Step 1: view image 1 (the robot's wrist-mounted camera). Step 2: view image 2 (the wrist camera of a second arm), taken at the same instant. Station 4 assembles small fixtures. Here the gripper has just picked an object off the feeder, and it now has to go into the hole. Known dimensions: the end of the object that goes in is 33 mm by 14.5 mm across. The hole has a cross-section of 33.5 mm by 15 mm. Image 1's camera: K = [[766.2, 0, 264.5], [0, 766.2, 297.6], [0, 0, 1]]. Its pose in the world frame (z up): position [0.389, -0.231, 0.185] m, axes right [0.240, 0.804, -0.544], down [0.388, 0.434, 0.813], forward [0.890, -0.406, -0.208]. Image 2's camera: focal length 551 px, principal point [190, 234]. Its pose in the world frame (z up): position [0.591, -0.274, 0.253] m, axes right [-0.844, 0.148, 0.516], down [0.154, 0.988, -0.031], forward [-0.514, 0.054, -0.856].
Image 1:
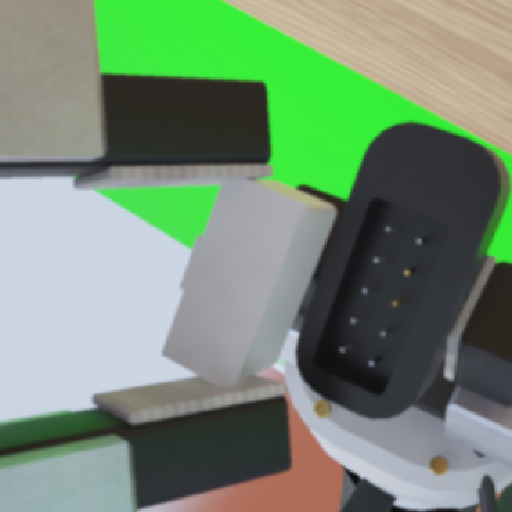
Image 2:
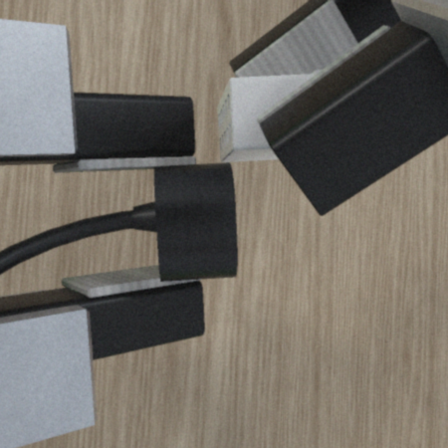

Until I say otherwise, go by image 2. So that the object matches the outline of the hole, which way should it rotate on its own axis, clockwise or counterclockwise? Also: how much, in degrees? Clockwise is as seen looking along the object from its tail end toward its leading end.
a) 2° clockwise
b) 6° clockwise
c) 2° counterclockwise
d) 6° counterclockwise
c
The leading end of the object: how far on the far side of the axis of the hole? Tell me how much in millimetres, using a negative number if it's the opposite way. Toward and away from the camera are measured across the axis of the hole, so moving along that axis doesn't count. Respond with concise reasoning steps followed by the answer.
Image 2: leading end at [224, 125], hole at [226, 213]
Image 1: leading end at [273, 274], hole at [377, 298]
Let g be the gap along the axis, d the offset away from image 2's camera, and s the offset downward in image 2
s ≈ -20.3 mm
In image 2 it looks 0.6 mm out along the axis: 1.0 g - 0.09 d - 0.01 s = 0.6
In image 1 it looks -11.5 mm across the axis (down is positive): -0.73 d + 0.69 s = -11.5
Solving: g = 0.1 mm, d = -3.4 mm
Answer: -3.4
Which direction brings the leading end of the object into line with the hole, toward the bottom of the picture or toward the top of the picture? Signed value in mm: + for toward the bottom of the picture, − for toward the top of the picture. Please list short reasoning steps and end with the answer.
Leading end at [224, 125], hole at [226, 213]
Gap along the axis ≈ 0.2 mm
Pushed straight in, it lands at [223, 125]
Its miss has a component of 87.6 px toward the top of the picture
Scale that way ≈ 4.32 px/mm
Offset = 87.6 / 4.32 = 20.3 mm
Answer: 20.3
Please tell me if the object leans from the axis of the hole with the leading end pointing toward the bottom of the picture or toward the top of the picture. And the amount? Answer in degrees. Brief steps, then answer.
Leading end at [224, 125]
10 mm back along its center line: [268, 123]
If it were straight, that would be at [268, 123]
The difference has a component of 0.0 px toward the top of the picture
At about 4.45 px/mm, that's 0.0 / 4.45 = 0.0 mm
Its tail end leans asin(0.0 / 10) = 0° that way
Answer: 0°
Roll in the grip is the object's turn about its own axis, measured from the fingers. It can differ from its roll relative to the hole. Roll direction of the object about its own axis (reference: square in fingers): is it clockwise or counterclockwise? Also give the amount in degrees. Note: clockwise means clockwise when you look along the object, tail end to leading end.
27° clockwise
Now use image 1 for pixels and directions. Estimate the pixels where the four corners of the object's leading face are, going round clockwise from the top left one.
[271, 178], [339, 208], [275, 368], [212, 335]
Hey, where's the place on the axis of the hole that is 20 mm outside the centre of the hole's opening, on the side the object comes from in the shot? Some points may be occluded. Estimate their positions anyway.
[342, 312]
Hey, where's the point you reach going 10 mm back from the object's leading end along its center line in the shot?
[251, 279]
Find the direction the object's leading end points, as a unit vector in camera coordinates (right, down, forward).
[0.40, -0.11, 0.91]
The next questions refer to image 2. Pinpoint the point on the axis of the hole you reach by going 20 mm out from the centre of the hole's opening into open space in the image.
[309, 208]
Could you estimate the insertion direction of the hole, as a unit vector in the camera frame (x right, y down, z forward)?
[-1.00, 0.06, -0.02]
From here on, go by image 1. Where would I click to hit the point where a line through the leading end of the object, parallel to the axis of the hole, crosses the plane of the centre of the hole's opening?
[273, 274]
